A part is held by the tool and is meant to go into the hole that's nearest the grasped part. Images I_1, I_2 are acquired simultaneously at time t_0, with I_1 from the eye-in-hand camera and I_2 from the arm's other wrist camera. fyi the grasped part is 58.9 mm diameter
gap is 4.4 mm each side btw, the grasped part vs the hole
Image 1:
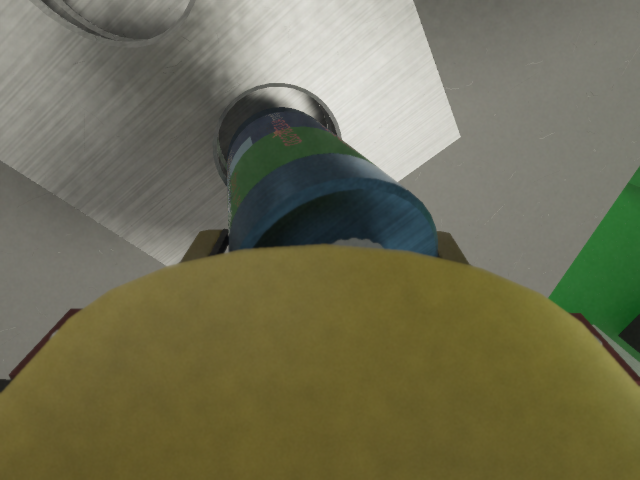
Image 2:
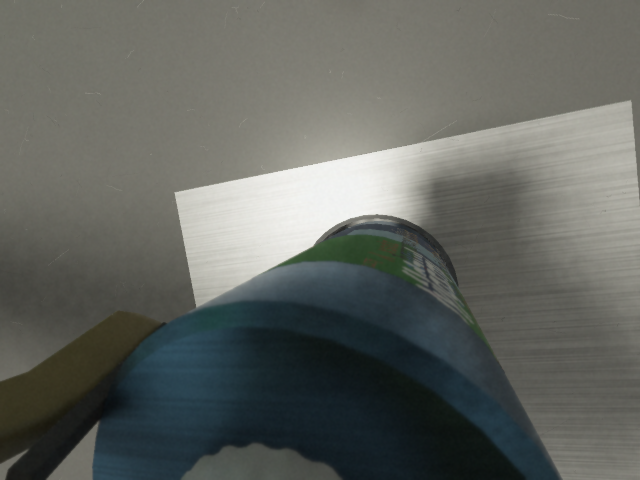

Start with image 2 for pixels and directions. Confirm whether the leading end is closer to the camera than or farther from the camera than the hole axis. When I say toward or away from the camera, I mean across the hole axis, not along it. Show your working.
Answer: Image 2: leading end at (378, 286), hole at (374, 292)
Image 1: leading end at (282, 163), hole at (280, 154)
Let g be the gap along the axis, d the offset away from image 2's camera, and s the offset to the right in image 2
s ≈ 1.1 mm
In image 2 it looks -3.0 mm out along the axis: 0.28 g + 0.96 d - 0.01 s = -3.0
In image 1 it looks 4.7 mm out along the axis: 0.35 g - 0.94 d + 0.03 s = 4.7
Solving: g = 2.8 mm, d = -3.9 mm
=> Closer
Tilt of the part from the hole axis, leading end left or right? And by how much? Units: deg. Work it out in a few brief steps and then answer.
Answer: Leading end at (378, 286)
50 mm back along its center line: (361, 337)
If it were straight, that would be at (371, 332)
The difference has a component of 8.5 px left
At about 3.6 px/mm, that's 8.5 / 3.6 = 2.4 mm
Its back end leans asin(2.4 / 50) = 3° that way, so its leading end points right
=> Right, 3 degrees
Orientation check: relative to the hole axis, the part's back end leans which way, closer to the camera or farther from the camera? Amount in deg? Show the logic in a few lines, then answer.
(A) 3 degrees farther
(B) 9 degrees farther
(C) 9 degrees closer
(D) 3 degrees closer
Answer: If it were straight, the part would be seen about 15° from end-on
It's seen about 18° from end-on
Its back end leans 18 - 15 = 3° farther from the camera, so its leading end points closer to the camera
=> A
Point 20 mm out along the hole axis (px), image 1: (285, 168)
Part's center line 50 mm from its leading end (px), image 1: (300, 200)
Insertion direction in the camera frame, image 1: [-0.23, -0.56, 0.79]
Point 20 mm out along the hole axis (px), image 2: (371, 306)
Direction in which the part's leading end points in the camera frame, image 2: [0.27, -0.14, 0.95]
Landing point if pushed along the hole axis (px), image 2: (378, 284)
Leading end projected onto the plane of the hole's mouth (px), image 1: (281, 161)
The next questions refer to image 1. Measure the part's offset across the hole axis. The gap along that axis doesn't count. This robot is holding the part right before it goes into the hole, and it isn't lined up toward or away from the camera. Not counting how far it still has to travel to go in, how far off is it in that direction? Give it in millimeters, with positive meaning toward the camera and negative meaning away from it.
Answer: -4.0 mm
